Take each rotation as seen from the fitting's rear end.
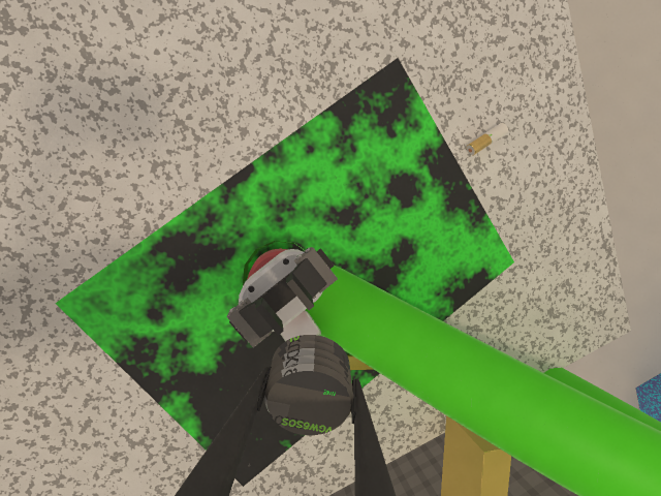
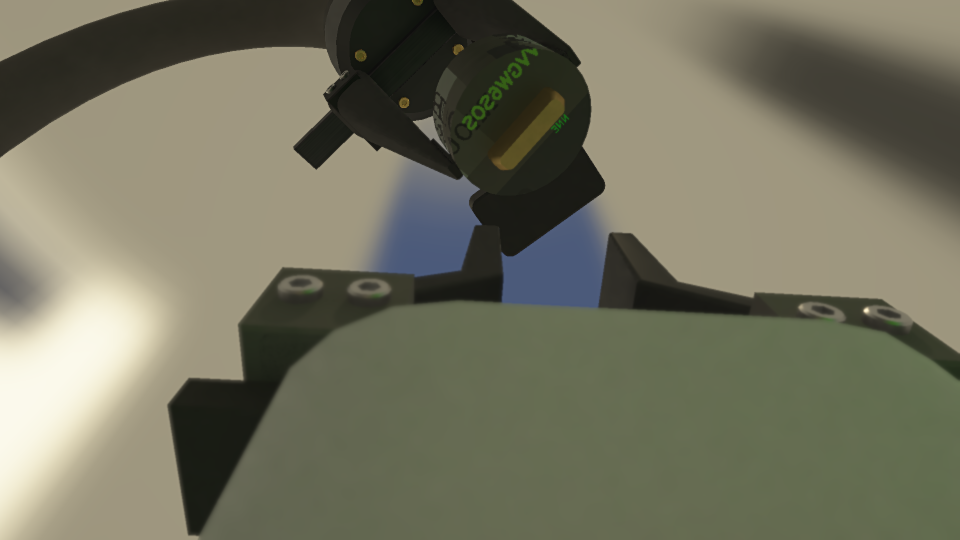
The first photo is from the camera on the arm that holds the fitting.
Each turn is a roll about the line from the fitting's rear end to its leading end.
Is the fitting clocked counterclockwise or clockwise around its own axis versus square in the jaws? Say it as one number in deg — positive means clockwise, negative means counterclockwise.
7
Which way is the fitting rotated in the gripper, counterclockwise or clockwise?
clockwise
